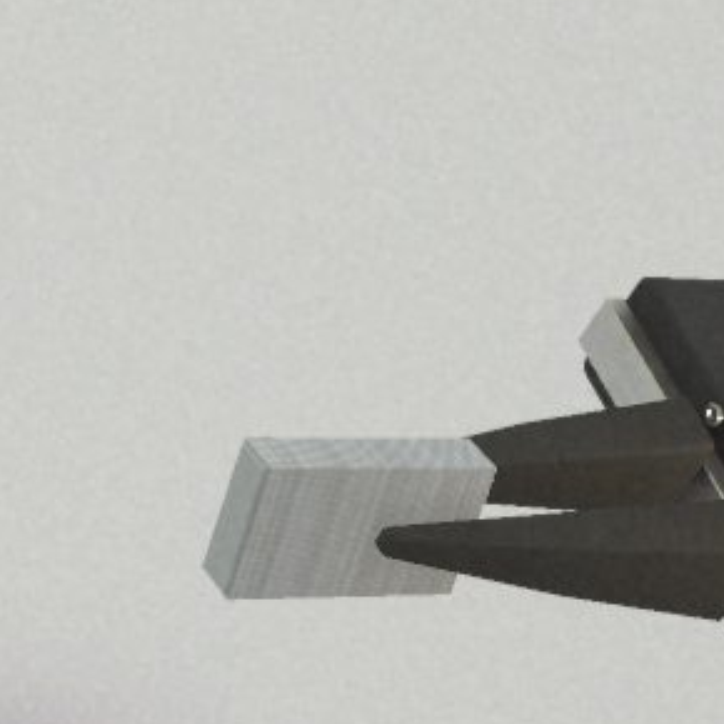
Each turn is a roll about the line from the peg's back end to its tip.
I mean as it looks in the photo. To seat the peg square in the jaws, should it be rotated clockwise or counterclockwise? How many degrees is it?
16° clockwise
